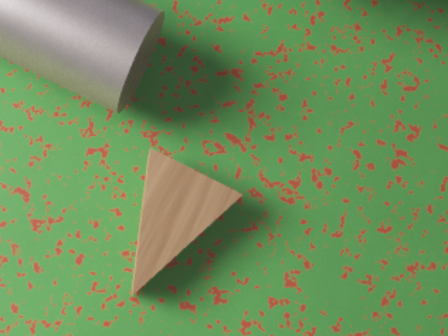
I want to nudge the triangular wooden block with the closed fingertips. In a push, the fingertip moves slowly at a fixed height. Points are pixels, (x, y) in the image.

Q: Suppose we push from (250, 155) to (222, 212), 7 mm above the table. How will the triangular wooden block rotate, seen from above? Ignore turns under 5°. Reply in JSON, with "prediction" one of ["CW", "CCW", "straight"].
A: {"prediction": "CW"}
